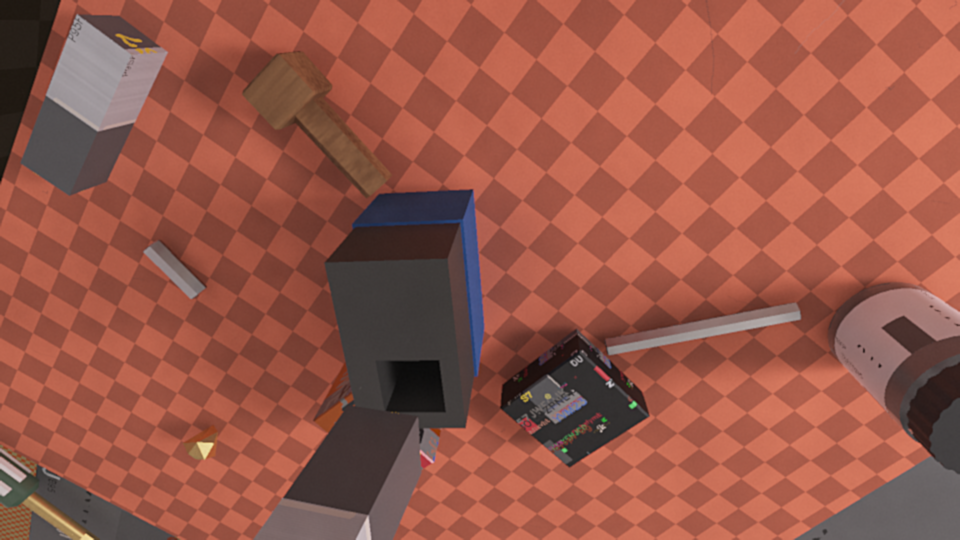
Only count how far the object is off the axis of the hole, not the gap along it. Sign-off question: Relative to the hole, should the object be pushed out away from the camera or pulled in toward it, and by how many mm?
Out away from the camera, 2.6 mm
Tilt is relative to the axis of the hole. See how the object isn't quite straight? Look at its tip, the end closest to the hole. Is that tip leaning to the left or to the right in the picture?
Right
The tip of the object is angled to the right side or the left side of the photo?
It is angled to the right side.
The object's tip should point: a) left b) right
a
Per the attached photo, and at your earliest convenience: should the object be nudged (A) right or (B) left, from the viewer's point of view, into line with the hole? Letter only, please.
A
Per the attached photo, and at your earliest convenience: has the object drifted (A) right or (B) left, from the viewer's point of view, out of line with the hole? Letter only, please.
B
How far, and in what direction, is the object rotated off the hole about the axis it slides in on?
4 degrees clockwise
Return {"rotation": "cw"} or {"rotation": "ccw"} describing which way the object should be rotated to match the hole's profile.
{"rotation": "ccw"}
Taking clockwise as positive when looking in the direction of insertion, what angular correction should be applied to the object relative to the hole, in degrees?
-4°
